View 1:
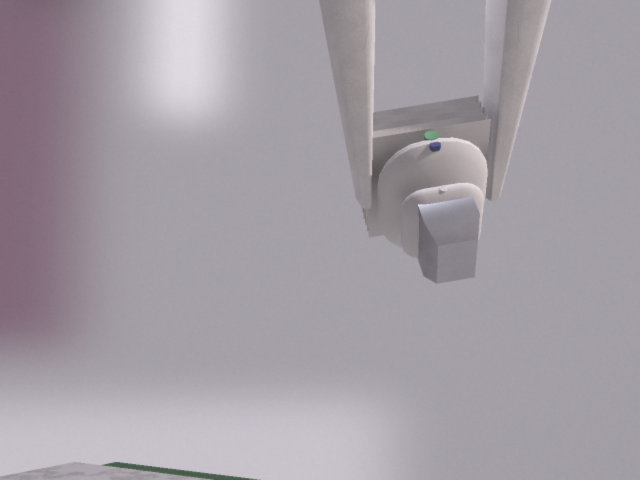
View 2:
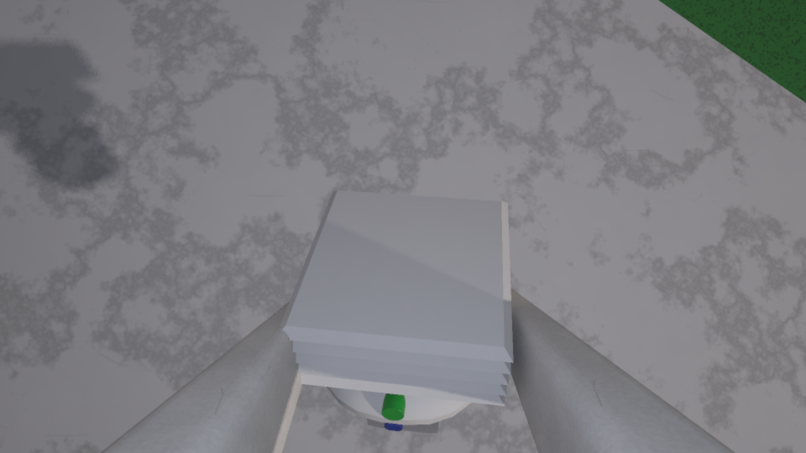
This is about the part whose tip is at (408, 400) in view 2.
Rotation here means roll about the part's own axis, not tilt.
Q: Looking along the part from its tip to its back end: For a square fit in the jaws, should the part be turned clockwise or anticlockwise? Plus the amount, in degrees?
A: 8 degrees clockwise
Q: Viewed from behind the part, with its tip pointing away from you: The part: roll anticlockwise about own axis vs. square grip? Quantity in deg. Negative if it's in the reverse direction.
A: -8
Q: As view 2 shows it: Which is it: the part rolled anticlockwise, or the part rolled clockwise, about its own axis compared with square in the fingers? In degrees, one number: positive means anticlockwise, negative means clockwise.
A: -8
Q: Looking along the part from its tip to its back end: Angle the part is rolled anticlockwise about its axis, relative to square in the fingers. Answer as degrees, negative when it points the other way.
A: +8
